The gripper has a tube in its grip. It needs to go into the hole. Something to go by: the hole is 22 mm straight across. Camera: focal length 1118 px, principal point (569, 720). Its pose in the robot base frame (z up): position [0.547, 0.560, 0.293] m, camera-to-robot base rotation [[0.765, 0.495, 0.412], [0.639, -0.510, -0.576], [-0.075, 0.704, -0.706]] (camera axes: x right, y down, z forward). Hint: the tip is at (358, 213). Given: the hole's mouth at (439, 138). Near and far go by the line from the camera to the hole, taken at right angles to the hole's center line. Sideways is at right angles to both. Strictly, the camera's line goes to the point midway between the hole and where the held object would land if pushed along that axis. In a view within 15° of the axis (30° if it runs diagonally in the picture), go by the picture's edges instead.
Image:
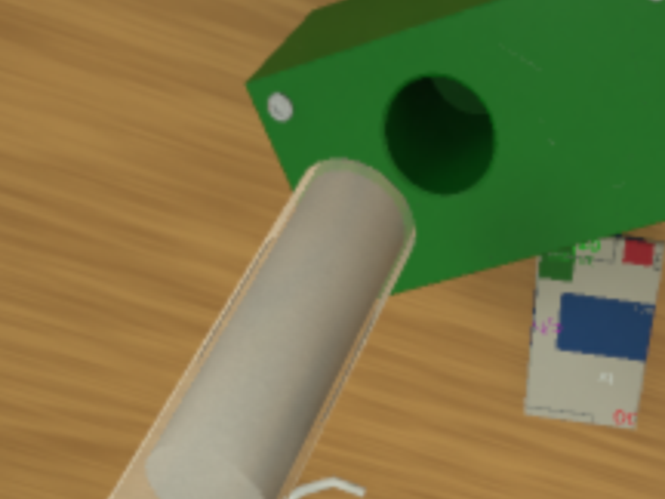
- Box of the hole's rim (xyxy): [384, 77, 494, 195]
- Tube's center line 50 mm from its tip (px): (247, 416)
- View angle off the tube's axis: 41 deg
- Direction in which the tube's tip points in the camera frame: [0.23, -0.83, 0.51]
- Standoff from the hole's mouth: 45 mm
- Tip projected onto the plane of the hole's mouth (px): (405, 127)
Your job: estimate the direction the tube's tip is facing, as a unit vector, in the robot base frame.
[-0.02, 0.27, -0.96]
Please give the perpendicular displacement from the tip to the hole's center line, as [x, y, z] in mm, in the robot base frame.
[6.3, 2.7, 0.0]
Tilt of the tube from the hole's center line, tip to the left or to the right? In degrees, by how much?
Right, 1 deg
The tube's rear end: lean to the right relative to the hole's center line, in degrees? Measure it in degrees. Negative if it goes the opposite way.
-1
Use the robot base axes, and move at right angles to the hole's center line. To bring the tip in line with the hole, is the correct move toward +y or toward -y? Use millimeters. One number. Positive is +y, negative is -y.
3
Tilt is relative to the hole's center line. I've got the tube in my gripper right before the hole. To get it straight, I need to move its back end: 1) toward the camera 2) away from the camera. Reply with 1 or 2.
1
